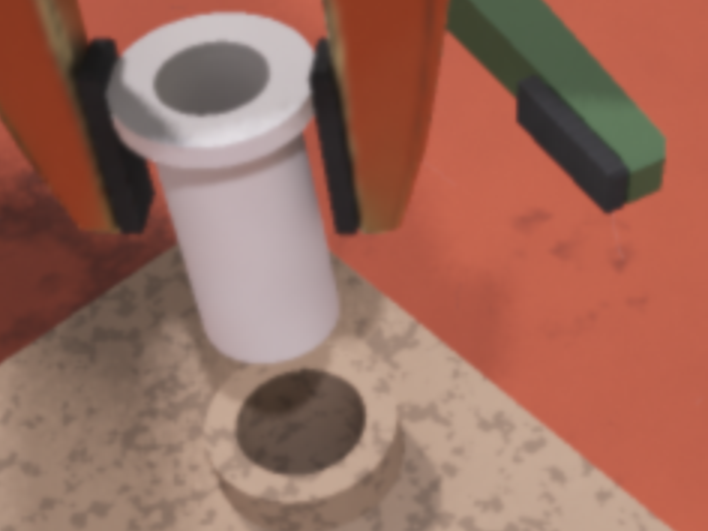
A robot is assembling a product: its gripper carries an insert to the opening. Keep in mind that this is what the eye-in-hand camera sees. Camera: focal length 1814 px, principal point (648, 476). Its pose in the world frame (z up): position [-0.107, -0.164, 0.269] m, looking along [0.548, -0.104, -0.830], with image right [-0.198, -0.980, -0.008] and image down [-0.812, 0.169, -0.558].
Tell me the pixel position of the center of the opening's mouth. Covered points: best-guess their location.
(301, 421)

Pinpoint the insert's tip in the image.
(271, 313)

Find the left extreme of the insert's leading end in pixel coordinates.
(205, 329)

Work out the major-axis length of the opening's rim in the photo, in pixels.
133 px

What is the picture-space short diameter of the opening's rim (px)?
104 px

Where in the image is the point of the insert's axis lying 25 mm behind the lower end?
(212, 80)

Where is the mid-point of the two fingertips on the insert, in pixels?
(245, 216)

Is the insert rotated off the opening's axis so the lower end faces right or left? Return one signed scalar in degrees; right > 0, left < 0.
-1.2

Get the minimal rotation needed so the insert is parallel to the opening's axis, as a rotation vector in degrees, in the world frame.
[-1, -5, 0]

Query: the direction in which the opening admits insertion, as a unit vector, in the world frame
[0.00, 0.00, -1.00]

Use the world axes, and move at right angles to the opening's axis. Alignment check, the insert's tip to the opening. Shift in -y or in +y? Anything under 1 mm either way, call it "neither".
neither

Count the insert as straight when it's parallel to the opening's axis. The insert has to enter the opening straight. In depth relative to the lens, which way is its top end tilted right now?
Away from the lens

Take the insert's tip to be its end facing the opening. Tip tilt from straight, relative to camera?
4.5° toward the camera.
